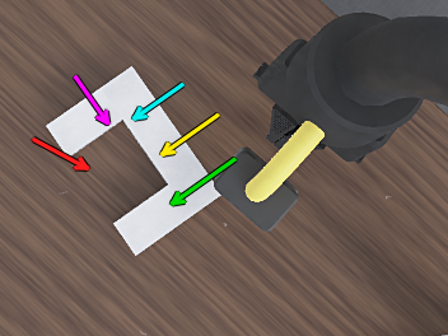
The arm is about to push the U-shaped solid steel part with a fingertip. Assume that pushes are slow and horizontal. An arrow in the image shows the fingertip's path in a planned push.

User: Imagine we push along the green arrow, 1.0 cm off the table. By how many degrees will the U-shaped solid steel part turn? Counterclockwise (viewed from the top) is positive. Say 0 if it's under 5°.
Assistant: -27
